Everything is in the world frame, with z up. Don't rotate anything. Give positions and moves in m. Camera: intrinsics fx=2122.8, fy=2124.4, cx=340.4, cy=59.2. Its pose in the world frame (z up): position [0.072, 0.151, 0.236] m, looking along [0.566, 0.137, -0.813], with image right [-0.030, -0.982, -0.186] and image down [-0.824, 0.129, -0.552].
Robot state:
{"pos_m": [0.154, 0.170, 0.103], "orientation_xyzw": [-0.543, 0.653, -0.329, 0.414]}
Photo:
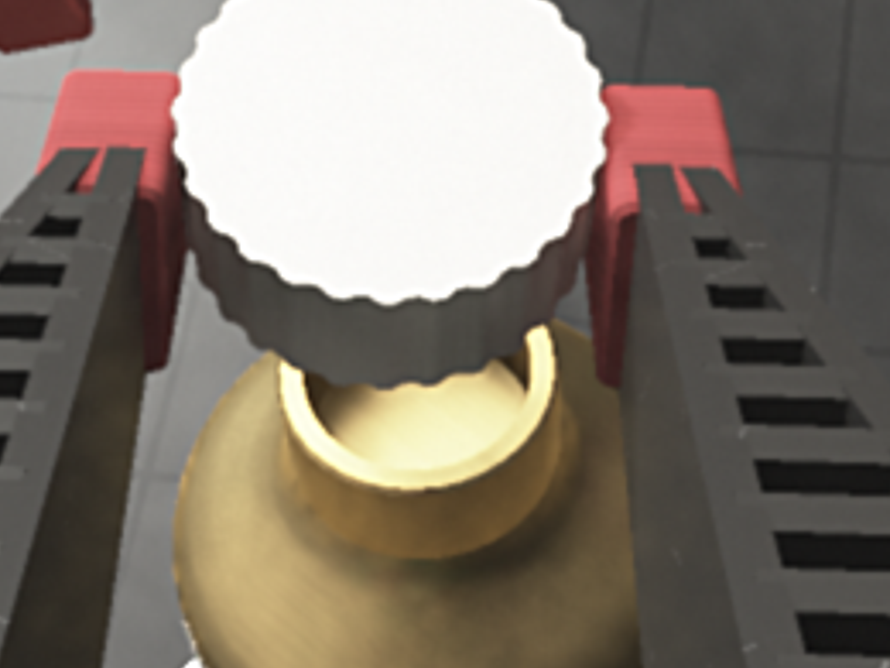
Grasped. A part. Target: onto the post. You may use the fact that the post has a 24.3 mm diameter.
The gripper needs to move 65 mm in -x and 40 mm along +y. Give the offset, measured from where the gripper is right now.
[-0.065, 0.040, 0.000]
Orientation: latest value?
[-0.543, 0.653, -0.329, 0.414]
